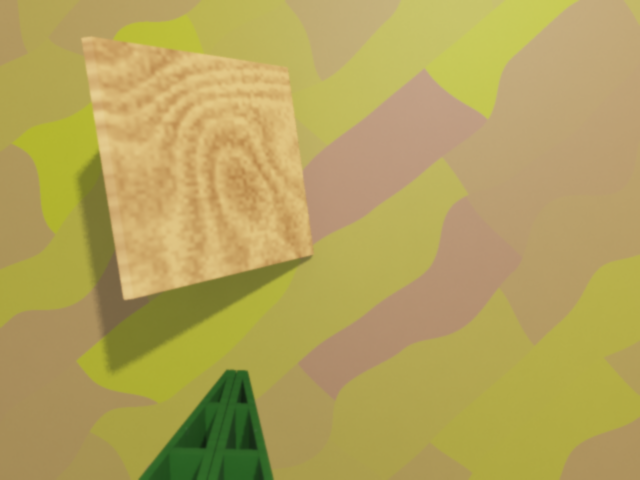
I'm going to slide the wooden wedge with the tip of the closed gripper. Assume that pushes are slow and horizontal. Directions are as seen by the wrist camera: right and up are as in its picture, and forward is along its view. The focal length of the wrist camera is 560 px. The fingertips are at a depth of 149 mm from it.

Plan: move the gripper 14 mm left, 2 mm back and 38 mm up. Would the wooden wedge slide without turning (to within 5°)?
No

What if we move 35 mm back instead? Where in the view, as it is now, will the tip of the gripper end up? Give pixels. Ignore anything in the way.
[211, 446]

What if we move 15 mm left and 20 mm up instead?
[179, 322]
